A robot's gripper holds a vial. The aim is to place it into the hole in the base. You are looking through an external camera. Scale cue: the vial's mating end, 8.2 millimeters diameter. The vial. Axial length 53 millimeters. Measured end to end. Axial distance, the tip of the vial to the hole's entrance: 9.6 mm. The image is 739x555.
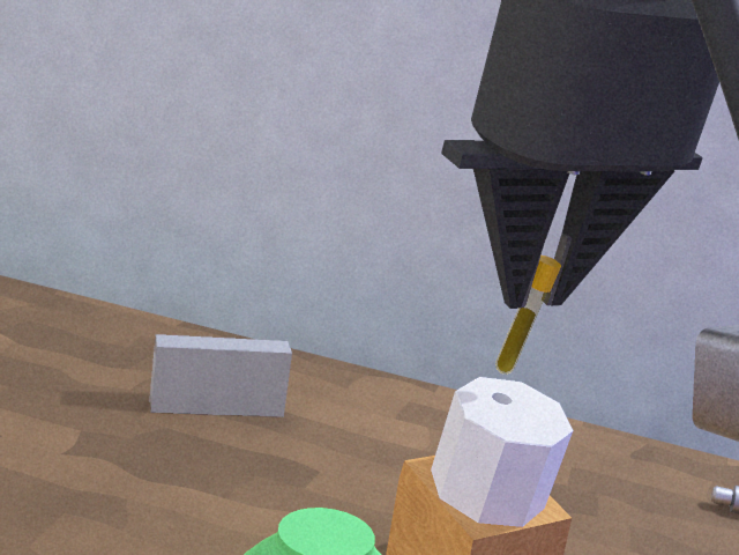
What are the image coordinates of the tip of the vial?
x=501, y=372
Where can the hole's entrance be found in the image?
x=501, y=398
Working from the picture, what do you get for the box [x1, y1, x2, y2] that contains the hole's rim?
[491, 392, 511, 404]
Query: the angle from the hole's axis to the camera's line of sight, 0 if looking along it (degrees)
61°
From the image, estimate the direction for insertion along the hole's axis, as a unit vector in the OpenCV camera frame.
[-0.22, 0.87, 0.43]
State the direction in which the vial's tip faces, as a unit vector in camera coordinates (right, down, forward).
[-0.31, 0.87, 0.39]
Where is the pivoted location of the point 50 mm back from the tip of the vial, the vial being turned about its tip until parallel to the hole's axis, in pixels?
x=536, y=267
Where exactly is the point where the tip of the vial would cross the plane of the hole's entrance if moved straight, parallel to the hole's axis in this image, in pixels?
x=495, y=391
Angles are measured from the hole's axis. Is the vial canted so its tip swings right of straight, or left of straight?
Left
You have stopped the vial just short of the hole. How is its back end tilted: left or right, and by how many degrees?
Right, 5°
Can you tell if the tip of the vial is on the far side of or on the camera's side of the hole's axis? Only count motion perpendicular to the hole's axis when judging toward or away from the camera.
far side
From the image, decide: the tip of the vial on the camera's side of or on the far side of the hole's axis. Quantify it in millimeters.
far side, 4 mm
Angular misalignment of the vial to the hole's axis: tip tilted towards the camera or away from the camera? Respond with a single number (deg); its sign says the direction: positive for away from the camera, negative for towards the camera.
-4
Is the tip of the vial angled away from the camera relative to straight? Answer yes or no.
no
